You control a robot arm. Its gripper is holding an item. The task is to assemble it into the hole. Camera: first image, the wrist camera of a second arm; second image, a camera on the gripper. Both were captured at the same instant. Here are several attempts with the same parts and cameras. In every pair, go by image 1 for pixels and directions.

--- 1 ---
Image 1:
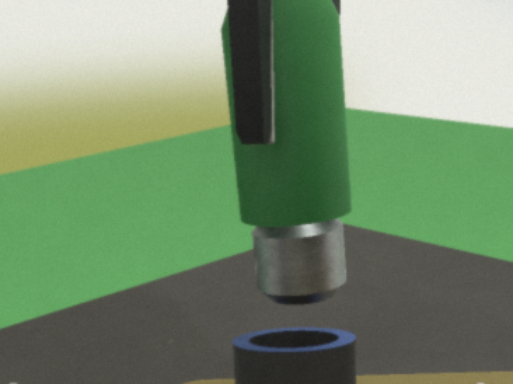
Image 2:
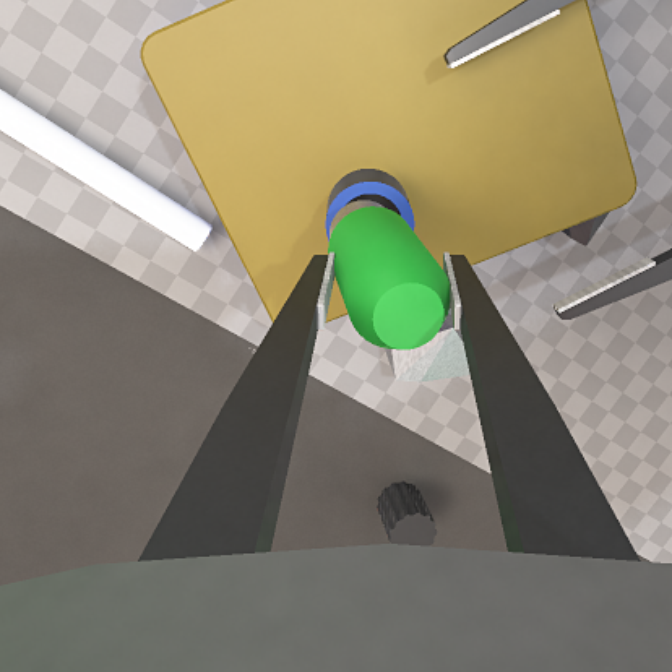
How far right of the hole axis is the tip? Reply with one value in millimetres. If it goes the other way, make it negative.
+1.7
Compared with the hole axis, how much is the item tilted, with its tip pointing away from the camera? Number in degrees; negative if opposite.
+7
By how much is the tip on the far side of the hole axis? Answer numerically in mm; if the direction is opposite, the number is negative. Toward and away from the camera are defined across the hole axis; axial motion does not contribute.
+1.7
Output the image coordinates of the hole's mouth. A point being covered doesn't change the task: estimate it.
(293, 339)

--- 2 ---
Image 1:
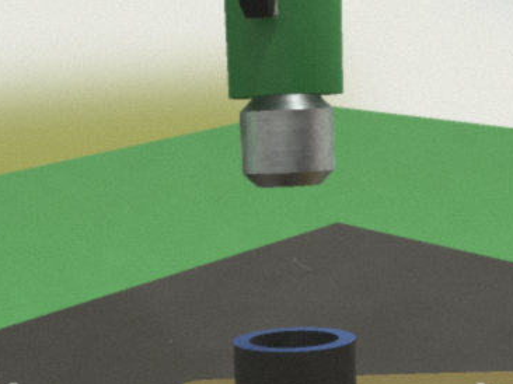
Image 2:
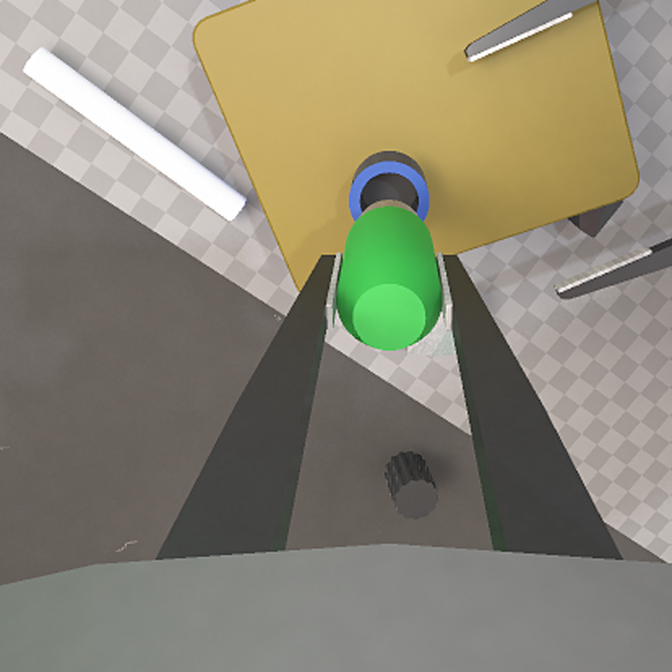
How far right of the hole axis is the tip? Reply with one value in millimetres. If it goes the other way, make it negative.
0.0
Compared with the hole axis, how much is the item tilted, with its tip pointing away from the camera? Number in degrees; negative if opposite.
0
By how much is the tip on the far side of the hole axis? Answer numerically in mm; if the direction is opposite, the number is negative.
0.0
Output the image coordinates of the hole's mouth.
(293, 339)
